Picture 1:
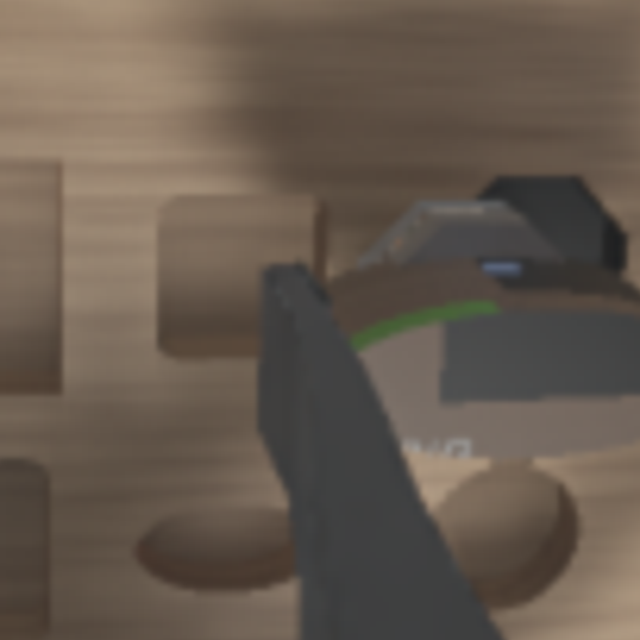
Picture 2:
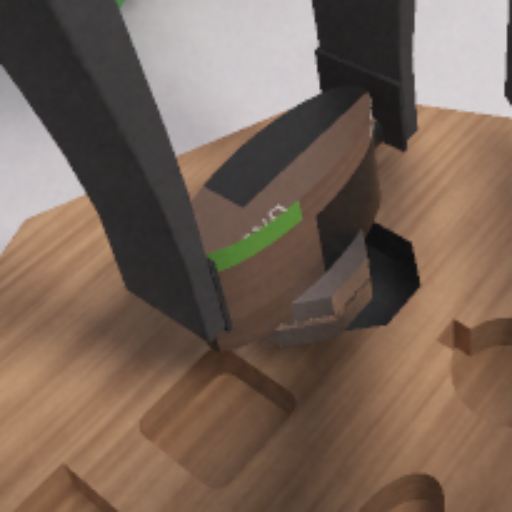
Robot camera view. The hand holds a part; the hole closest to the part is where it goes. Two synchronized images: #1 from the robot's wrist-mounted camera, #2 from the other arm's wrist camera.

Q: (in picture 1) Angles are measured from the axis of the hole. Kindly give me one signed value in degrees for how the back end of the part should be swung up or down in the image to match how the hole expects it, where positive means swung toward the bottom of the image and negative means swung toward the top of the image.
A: +2°
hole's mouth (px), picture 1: (530, 276)
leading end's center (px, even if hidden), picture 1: (452, 296)
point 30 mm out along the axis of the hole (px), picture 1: (620, 365)
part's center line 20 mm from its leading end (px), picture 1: (505, 351)
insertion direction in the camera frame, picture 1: [-0.11, -0.34, 0.93]
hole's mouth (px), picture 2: (350, 273)
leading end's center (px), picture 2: (304, 290)
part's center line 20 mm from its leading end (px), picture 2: (288, 210)
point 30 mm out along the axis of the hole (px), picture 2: (337, 156)
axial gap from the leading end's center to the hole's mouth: 7.4 mm
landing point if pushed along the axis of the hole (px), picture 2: (308, 317)
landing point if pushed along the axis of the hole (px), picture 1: (434, 276)
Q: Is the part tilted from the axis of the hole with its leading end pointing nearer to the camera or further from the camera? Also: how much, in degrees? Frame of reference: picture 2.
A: 1 deg nearer
